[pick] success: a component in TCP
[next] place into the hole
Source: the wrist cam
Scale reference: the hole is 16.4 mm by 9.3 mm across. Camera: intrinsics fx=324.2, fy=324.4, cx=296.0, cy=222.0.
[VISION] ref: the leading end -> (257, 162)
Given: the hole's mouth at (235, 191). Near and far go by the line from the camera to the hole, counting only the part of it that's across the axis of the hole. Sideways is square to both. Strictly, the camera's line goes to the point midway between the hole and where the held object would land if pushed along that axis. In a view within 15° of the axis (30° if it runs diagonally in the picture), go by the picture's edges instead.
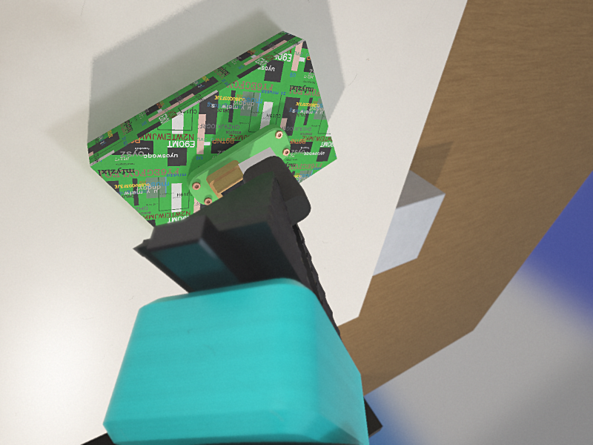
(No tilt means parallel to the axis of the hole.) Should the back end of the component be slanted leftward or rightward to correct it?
It should be slanted rightward.
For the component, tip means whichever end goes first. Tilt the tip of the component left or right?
Left
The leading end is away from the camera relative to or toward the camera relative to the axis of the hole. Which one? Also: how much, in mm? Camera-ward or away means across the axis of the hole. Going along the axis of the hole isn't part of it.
Toward, 36.6 mm
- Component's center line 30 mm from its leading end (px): (282, 202)
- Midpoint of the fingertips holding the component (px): (279, 195)
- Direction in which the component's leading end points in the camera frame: [-0.39, -0.63, 0.67]
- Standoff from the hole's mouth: 39.9 mm
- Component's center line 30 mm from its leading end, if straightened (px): (289, 198)
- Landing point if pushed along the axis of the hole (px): (226, 127)
